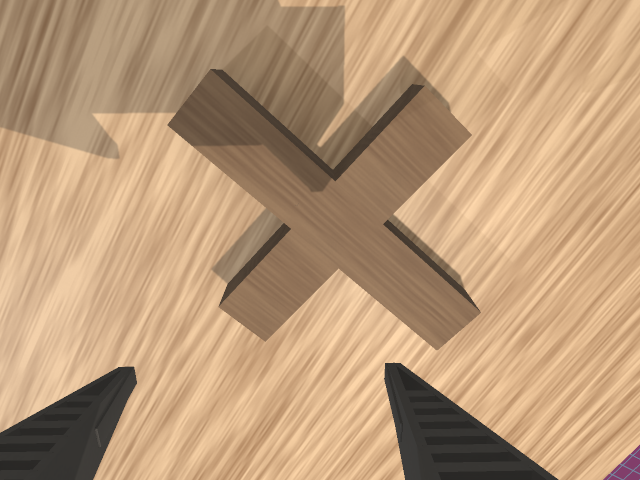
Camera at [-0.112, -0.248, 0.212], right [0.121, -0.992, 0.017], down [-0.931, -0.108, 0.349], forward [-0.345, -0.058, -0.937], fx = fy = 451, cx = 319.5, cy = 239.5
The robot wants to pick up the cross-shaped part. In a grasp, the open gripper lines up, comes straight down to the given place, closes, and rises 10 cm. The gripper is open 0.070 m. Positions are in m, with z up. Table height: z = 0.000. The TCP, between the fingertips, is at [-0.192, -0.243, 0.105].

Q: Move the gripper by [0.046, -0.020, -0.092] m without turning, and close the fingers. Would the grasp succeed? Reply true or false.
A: false

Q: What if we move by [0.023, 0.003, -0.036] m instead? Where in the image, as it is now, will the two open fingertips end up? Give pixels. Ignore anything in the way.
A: [163, 251] and [370, 249]
